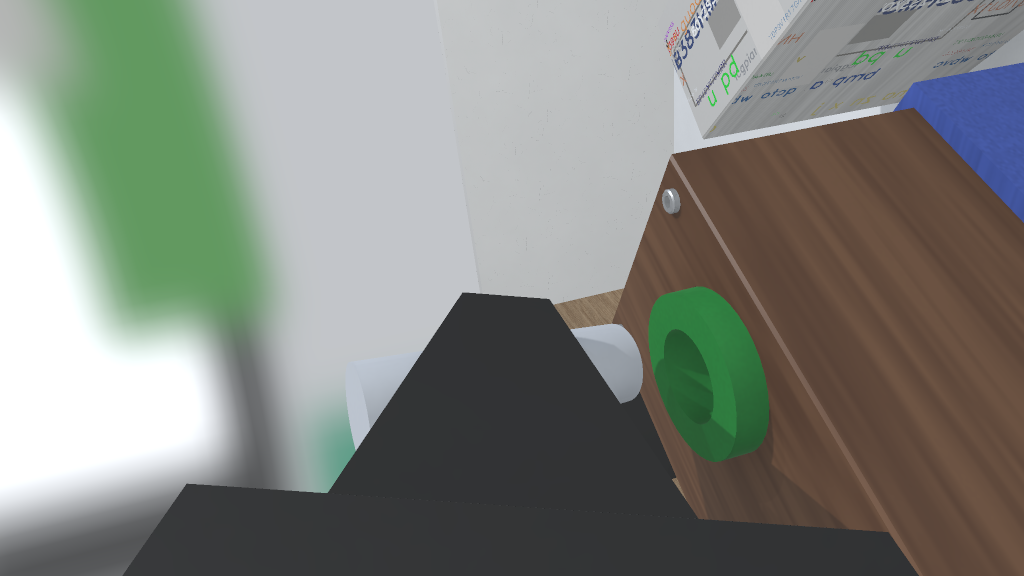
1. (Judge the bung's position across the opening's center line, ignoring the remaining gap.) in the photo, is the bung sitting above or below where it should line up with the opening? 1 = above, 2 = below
1
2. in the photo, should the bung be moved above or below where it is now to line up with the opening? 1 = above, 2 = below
2
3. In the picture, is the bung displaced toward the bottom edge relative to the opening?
No
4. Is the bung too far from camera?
Yes
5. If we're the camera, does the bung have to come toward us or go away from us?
toward us
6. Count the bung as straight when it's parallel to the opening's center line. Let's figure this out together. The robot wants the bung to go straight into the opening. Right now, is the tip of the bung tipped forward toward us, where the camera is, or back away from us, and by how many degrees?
Back away from us, 16 degrees.
